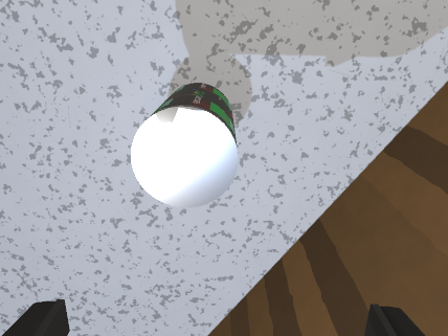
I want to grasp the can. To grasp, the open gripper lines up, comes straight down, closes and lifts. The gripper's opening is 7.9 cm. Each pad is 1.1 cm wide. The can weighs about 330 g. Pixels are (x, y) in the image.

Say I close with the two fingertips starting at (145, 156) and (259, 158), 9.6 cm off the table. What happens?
A finger hits the can on the way in.
